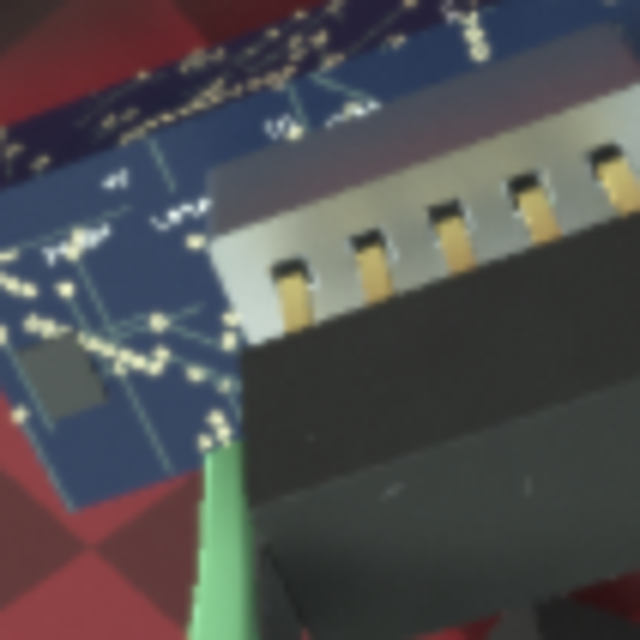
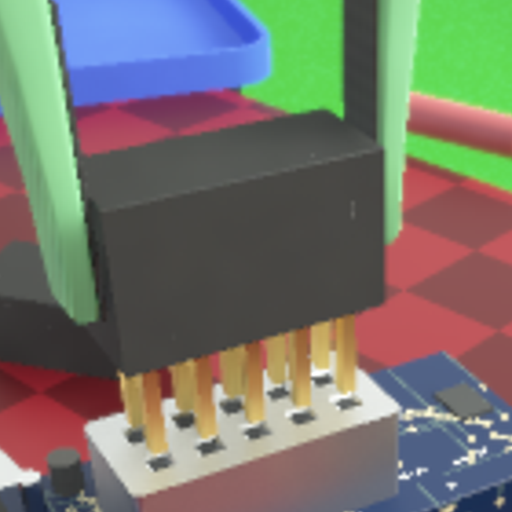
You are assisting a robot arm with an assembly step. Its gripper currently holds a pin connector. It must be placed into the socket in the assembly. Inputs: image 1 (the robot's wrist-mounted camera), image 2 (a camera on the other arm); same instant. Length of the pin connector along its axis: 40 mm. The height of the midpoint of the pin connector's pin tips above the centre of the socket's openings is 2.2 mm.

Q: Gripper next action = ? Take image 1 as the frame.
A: It's lined up and straight, so slide it straight in.
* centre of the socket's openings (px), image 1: (461, 255)
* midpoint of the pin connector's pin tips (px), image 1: (464, 265)
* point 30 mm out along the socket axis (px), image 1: (512, 421)
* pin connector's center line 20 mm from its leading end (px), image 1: (497, 372)
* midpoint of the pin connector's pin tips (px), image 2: (243, 405)
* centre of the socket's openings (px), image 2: (244, 417)
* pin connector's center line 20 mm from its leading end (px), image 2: (234, 290)
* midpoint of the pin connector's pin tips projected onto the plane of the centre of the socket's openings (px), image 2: (244, 417)
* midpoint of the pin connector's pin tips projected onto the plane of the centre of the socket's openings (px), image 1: (461, 255)
